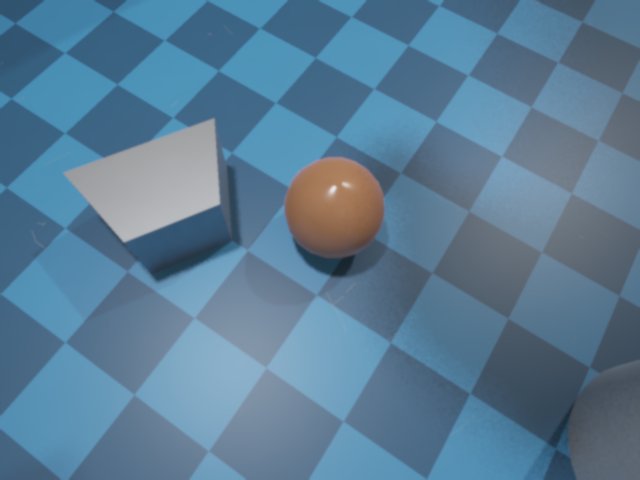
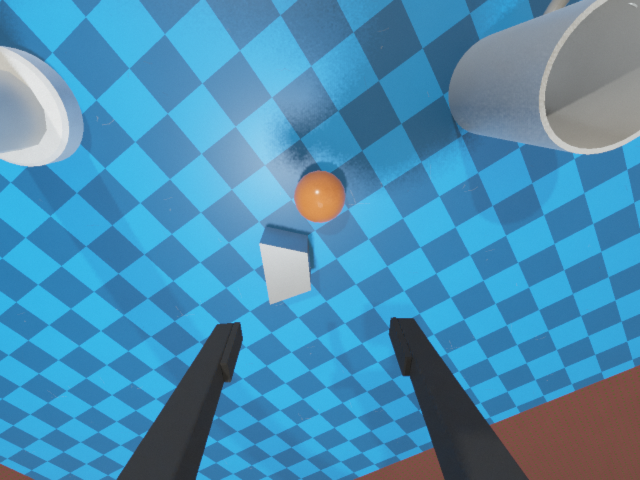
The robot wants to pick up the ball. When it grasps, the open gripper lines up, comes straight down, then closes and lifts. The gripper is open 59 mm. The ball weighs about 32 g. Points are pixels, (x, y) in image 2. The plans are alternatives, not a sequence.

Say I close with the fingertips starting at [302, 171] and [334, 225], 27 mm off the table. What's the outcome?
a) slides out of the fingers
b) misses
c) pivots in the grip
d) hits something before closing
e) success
e

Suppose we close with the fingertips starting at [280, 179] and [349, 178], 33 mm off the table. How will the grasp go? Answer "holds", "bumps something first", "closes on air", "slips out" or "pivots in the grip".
slips out

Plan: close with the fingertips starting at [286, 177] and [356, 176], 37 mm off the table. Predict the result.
It slips out as the fingers close.

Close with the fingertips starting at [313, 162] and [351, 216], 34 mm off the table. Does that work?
No

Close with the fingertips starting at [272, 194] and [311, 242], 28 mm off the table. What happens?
The fingers miss it, and close on air.

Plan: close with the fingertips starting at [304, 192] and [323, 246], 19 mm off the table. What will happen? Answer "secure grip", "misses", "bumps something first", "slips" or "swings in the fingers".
bumps something first
